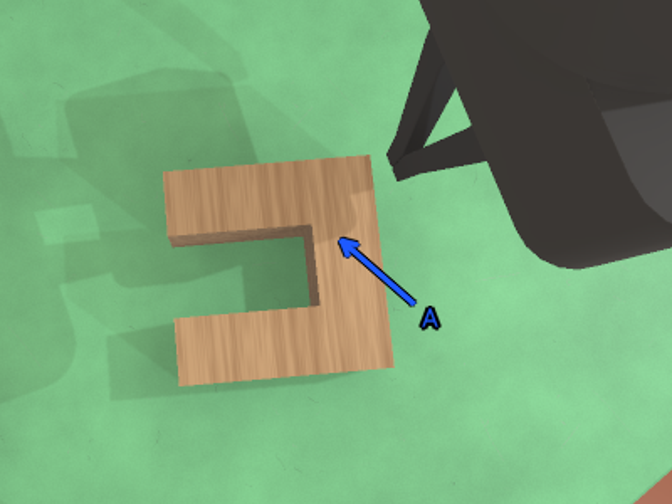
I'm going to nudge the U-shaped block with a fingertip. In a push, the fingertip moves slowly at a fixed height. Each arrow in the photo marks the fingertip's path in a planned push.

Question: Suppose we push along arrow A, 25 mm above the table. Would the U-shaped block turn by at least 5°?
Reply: Yes.
